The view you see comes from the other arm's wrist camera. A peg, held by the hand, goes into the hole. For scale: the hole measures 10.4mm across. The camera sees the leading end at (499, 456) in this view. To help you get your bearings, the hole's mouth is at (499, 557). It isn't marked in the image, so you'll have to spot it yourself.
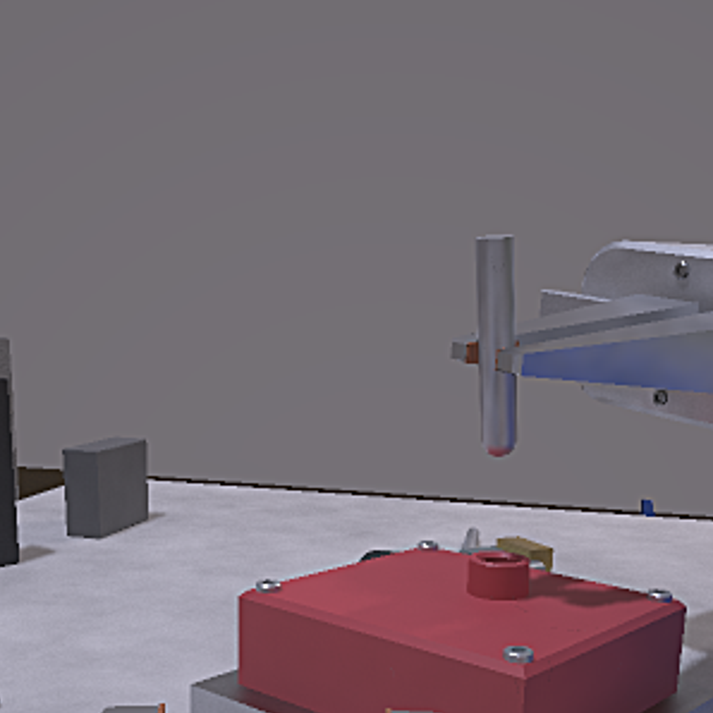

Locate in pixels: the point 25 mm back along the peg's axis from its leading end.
(497, 355)
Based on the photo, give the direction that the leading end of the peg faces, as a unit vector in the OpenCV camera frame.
[0.06, 0.92, 0.38]
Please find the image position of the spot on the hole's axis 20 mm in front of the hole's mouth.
(504, 481)
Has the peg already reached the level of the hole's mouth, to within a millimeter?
No
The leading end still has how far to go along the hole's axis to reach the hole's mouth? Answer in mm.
26.6 mm
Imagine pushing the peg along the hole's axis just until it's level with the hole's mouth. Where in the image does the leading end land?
(493, 559)
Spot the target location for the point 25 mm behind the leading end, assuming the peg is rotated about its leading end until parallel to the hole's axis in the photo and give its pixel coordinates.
(506, 354)
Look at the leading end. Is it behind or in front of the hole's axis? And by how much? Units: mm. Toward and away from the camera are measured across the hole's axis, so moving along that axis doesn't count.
Hard to tell from this view: probably between 9.0 mm in front and 3.0 mm behind. A closer look or another angle would help.
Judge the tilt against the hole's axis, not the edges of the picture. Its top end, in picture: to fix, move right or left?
right
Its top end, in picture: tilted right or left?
left
